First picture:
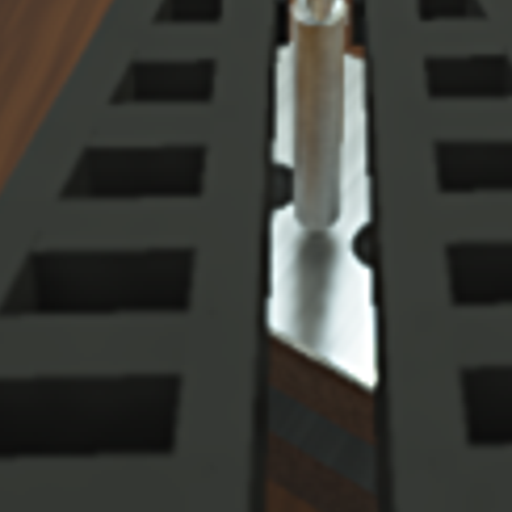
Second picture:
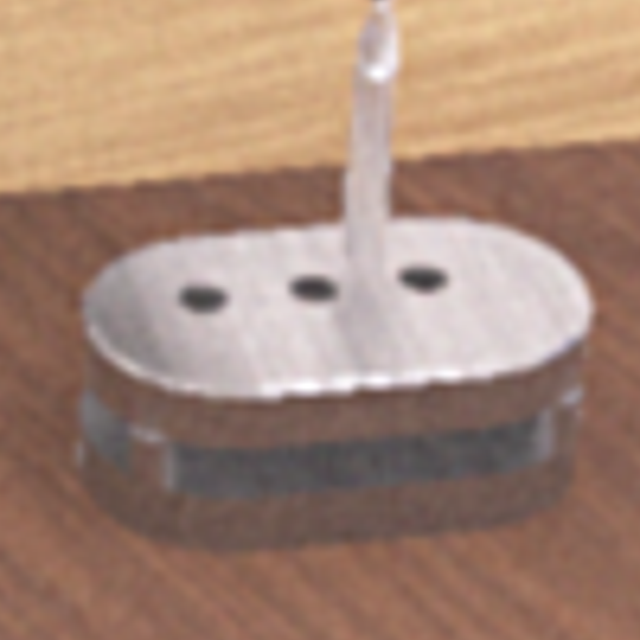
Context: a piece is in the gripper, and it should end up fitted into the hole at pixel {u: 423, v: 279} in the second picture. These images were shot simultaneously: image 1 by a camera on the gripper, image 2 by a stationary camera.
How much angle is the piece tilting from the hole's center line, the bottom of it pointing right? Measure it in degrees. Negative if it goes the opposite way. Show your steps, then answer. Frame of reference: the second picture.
Bottom at (362, 256)
30 mm back along its center line: (377, 30)
If it were straight, that would be at (377, 30)
The difference has a component of 0.4 px right
At about 9.24 px/mm, that's 0.4 / 9.24 = 0.0 mm
Its rear end leans asin(0.0 / 30) = 0° that way
=> 0
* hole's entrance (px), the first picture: (270, 186)
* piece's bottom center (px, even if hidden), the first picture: (317, 213)
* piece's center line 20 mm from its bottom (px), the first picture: (318, 54)
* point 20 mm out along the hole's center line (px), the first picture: (267, 32)
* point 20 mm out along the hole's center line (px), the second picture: (434, 129)
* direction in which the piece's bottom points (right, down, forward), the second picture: [0.05, 0.87, 0.49]
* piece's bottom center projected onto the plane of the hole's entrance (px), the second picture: (361, 274)
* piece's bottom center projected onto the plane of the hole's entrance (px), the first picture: (317, 231)
